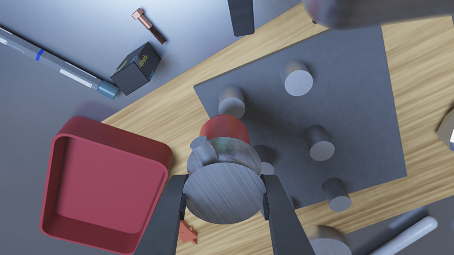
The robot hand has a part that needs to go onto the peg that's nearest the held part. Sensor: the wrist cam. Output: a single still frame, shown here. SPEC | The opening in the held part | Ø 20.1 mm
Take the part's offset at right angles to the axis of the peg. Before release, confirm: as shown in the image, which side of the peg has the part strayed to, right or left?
Left
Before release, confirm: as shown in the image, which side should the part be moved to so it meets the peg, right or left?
Right
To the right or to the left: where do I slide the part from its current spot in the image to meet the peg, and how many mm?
To the right, 6.0 mm
